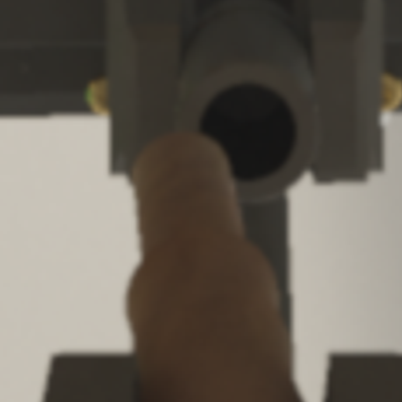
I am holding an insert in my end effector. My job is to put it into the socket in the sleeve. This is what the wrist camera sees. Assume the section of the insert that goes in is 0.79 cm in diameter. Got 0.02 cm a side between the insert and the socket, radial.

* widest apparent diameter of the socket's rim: 99 px
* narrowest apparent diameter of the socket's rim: 98 px
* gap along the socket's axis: 0.004 m
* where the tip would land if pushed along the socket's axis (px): (182, 161)
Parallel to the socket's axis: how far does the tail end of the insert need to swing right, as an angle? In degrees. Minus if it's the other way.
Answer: -7
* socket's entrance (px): (247, 132)
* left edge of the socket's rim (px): (198, 129)
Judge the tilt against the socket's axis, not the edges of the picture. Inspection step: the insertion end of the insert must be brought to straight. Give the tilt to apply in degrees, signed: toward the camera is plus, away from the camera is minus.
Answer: -10°
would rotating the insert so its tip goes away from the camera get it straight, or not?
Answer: yes
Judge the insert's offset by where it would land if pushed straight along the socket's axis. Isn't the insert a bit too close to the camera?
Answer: No
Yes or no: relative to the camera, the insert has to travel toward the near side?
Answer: Yes
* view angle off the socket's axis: 16°
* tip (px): (180, 175)
